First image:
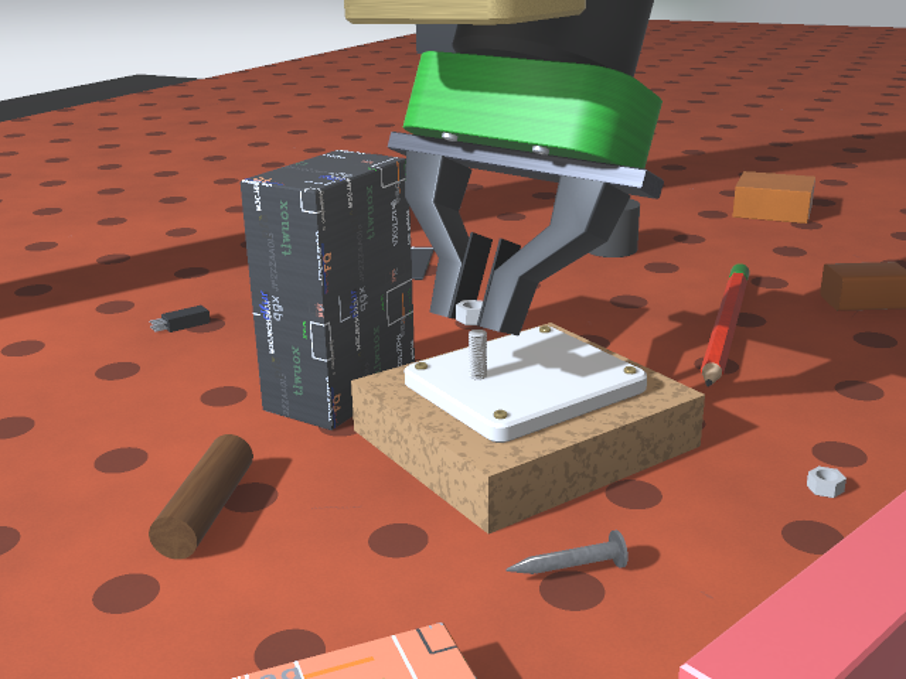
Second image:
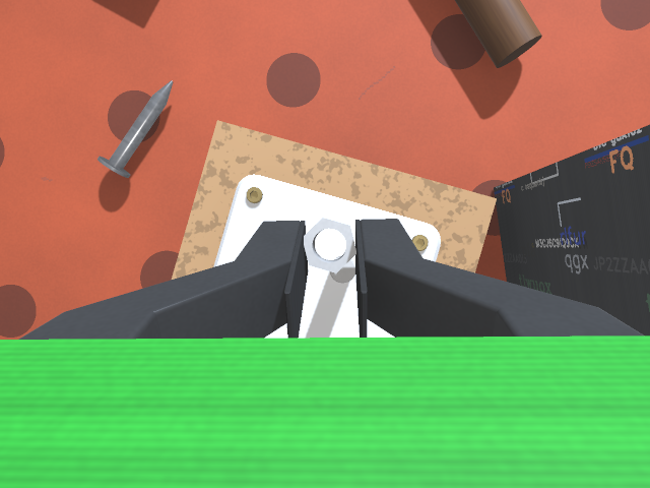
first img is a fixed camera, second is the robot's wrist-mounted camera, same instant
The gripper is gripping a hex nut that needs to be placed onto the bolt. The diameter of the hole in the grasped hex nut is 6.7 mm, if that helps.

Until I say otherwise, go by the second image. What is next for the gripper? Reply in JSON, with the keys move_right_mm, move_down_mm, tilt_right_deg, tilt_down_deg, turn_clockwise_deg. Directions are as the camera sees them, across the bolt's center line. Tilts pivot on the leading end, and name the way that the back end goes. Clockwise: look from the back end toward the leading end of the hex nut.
{"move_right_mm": 2.5, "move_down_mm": 5.6, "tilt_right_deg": 1, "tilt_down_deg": -4, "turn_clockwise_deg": 0}
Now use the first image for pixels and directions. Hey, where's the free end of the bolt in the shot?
(477, 332)
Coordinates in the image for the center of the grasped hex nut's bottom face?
(472, 320)
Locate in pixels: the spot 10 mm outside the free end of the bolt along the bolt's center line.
(477, 303)
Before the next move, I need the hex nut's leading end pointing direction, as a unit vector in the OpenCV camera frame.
[-0.04, 0.93, 0.35]
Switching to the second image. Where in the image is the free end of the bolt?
(342, 270)
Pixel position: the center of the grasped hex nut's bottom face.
(330, 244)
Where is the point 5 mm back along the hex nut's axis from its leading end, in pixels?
(329, 245)
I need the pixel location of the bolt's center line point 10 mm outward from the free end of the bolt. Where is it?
(342, 272)
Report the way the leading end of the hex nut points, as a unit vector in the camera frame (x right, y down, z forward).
[0.06, -0.05, 1.00]
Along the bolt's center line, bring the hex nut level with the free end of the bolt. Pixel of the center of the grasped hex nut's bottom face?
(331, 244)
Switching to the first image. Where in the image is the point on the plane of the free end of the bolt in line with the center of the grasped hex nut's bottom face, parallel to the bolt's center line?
(473, 339)
